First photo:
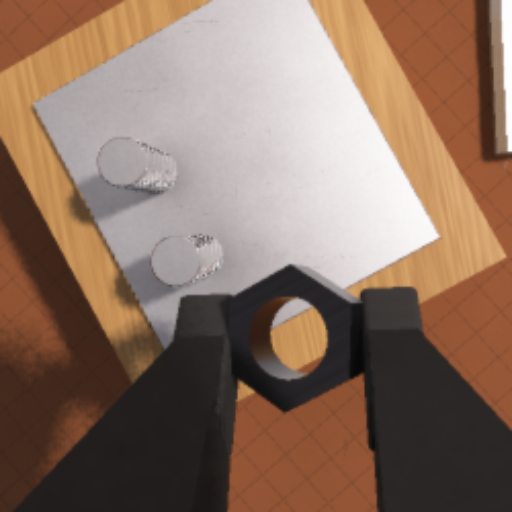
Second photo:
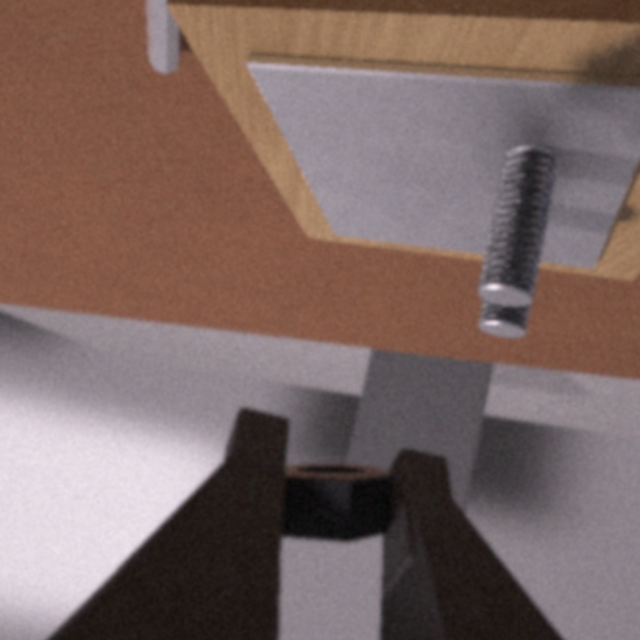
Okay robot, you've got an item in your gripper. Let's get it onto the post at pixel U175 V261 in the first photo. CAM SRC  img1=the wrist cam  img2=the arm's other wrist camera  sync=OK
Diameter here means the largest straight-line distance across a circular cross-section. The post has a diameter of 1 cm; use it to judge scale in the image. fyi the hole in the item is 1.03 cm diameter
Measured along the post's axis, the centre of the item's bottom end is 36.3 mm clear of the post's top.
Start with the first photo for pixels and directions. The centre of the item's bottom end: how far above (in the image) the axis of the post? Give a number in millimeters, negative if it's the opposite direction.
-8
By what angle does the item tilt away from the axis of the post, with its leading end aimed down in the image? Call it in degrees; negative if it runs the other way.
5
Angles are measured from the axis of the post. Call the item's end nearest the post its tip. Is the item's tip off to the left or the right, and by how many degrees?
The right, 14°
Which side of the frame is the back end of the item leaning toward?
Left
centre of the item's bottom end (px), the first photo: [306, 334]
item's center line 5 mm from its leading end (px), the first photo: [295, 336]
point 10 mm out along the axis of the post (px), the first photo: [162, 263]
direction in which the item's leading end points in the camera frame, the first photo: [0.30, 0.10, 0.95]
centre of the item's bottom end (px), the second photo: [330, 469]
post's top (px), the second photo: [505, 297]
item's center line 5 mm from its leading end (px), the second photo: [329, 504]
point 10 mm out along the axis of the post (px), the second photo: [494, 351]
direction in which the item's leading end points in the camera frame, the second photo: [0.02, -1.00, 0.02]
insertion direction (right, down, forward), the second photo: [0.22, -0.96, 0.17]
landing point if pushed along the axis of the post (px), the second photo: [382, 238]
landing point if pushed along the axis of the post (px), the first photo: [315, 306]
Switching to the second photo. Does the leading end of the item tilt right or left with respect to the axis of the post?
left
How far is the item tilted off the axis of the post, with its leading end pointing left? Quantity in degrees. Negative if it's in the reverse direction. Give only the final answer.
11
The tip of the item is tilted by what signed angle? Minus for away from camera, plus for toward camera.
+10°
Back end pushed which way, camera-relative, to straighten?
Toward the camera.
